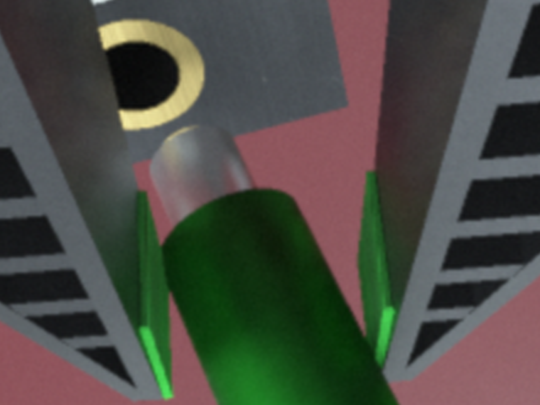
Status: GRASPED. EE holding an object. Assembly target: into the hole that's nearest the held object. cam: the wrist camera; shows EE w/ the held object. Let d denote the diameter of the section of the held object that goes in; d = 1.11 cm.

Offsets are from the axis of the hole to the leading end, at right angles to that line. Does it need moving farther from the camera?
No.

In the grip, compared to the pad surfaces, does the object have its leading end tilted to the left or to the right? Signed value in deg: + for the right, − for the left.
-18.3

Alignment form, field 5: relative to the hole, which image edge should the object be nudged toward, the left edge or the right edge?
Left edge

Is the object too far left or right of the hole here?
right

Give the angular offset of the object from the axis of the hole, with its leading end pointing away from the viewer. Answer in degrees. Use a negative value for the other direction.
-5.2

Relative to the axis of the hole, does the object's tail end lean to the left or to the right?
right

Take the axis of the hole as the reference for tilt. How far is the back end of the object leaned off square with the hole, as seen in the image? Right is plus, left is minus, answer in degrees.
14.5°

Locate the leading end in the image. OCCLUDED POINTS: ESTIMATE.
(188,148)

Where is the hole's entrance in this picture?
(134,77)

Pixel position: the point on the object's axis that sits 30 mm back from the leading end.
(282,353)

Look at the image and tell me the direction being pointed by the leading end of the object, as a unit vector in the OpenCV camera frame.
[-0.36, -0.84, 0.41]

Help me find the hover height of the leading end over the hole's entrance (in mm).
9.6 mm

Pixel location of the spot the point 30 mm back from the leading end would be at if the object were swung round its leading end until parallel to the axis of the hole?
(214,356)

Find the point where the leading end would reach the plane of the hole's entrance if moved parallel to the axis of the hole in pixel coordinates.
(180,93)
